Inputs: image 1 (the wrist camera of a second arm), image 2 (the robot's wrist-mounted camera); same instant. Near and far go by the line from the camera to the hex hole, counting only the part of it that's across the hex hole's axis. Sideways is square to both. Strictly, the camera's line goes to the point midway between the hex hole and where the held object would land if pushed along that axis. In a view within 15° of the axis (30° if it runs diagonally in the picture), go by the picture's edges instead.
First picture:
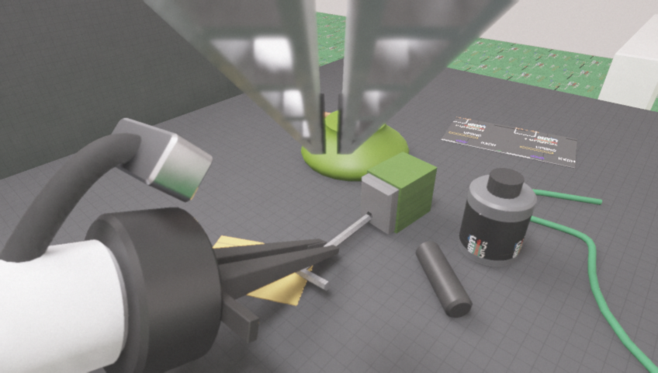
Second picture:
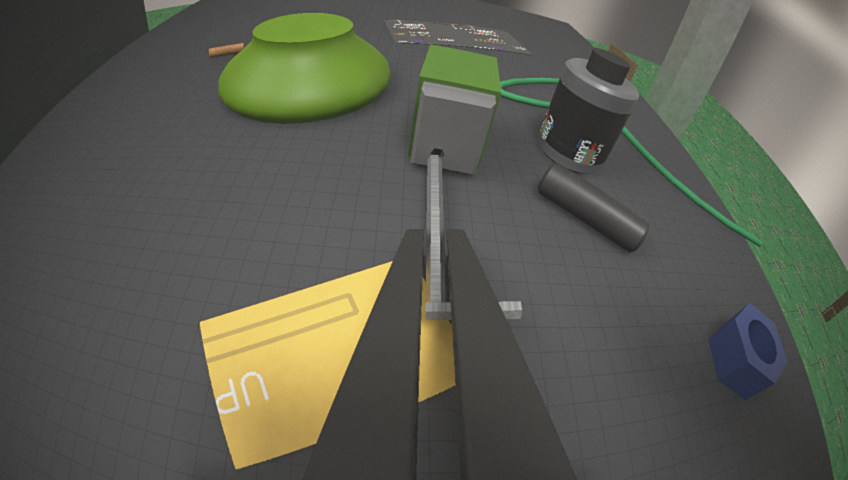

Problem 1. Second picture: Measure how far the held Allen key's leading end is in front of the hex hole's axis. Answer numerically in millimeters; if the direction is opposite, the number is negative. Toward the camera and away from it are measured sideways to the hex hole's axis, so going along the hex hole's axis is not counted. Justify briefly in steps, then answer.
The second picture: tip at (434, 159), hex hole at (437, 154)
The first picture: tip at (368, 217), hex hole at (369, 215)
Let g be the gap along the axis, d the offset away from the second picture's camera, and s the offset to the right in the second picture
s ≈ -1.0 mm
In the second picture it looks 2.7 mm out along the axis: 0.58 g + 0.81 d = 2.7
In the first picture it looks 2.1 mm out along the axis: 0.81 g + 0.43 d - 0.4 s = 2.1
Solving: g = 0.5 mm, d = 3.0 mm
Answer: -3.0

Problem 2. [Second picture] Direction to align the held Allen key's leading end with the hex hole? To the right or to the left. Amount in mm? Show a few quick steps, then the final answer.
Tip at (434, 159), hex hole at (437, 154)
Gap along the axis ≈ 0.5 mm
Pushed straight in, it lands at (434, 158)
Its miss has a component of 2.1 px to the left
Scale that way ≈ 2.06 px/mm
Offset = 2.1 / 2.06 = 1.0 mm
Answer: 1.0 mm right

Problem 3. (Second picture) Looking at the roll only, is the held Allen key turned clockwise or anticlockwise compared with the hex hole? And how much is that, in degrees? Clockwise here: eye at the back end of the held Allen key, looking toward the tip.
9° anticlockwise

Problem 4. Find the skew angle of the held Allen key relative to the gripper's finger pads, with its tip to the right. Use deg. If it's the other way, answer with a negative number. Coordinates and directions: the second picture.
0

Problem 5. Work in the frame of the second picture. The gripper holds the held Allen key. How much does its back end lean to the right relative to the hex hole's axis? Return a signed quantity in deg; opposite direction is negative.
+6

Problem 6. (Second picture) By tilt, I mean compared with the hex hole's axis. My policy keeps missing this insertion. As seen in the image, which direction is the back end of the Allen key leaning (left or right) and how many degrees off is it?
Right, 6 degrees
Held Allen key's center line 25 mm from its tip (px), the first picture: (349, 231)
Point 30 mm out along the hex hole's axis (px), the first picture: (344, 230)
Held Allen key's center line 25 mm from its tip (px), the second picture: (434, 193)
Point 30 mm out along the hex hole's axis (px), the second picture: (431, 194)
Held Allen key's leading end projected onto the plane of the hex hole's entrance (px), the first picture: (368, 217)

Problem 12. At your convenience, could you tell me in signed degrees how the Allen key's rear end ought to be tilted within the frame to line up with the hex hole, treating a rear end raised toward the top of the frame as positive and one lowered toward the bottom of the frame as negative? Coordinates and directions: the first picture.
+5°

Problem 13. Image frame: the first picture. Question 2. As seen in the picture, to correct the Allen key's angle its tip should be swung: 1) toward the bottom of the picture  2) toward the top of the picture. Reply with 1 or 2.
1
